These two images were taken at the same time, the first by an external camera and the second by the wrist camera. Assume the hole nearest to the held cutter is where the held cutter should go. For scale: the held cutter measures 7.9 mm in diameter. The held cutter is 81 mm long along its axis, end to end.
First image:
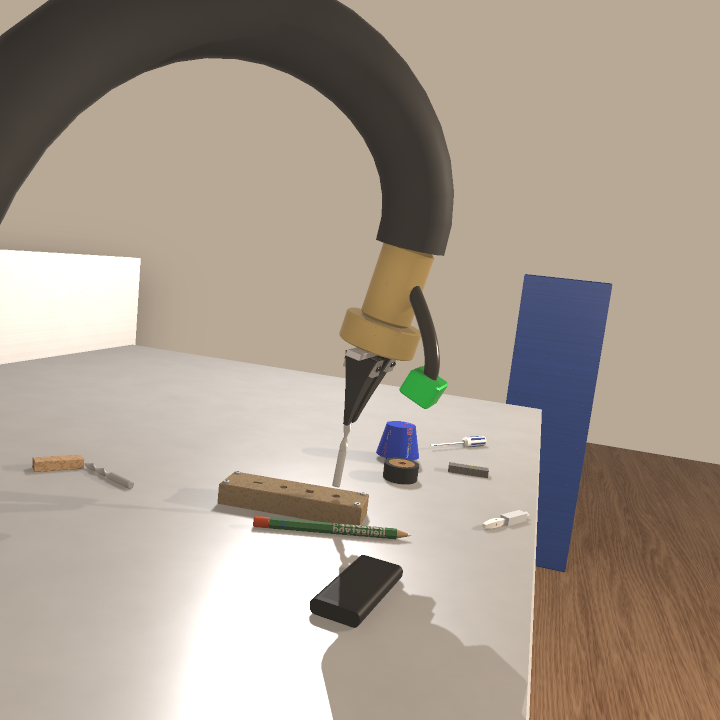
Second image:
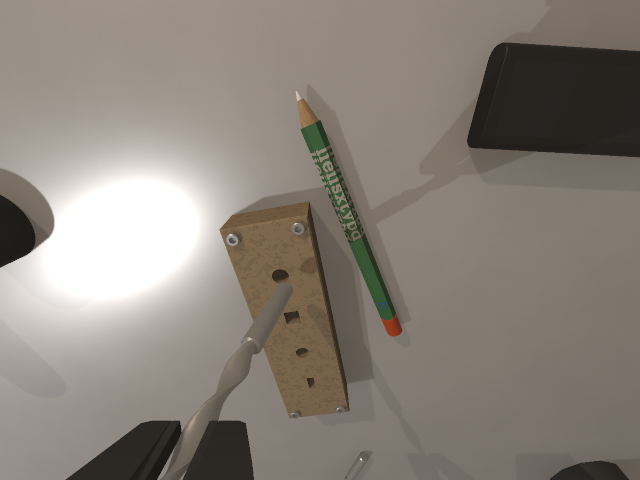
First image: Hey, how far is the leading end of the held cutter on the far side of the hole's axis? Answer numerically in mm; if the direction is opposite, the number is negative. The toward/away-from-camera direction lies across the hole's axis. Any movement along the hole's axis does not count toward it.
-4
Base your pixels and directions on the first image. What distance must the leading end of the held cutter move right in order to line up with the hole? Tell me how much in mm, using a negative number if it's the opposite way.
1
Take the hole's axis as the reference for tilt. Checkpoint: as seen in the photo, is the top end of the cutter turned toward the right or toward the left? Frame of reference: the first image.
right
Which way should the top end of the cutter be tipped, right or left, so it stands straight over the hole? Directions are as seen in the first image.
It should be tipped left.
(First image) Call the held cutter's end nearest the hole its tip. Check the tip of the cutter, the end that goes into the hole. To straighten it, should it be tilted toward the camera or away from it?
Away from it
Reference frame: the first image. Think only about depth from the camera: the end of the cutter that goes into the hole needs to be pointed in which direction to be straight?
Away from the camera
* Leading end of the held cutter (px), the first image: x=335, y=486
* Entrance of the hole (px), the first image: x=335, y=496
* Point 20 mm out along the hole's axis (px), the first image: x=337, y=476
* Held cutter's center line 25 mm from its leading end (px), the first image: x=340, y=461
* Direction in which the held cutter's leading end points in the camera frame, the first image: [-0.19, 0.98, -0.07]
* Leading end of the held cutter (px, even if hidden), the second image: x=285, y=288
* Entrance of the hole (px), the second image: x=280, y=276
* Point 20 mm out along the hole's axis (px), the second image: x=274, y=301
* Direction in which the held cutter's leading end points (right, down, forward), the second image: [0.23, -0.41, 0.88]
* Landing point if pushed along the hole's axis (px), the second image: x=288, y=276
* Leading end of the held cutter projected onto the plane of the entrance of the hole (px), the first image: x=334, y=497
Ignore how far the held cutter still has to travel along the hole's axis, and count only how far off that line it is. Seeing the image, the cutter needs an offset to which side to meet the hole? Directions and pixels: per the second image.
The left
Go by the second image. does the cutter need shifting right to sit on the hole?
no
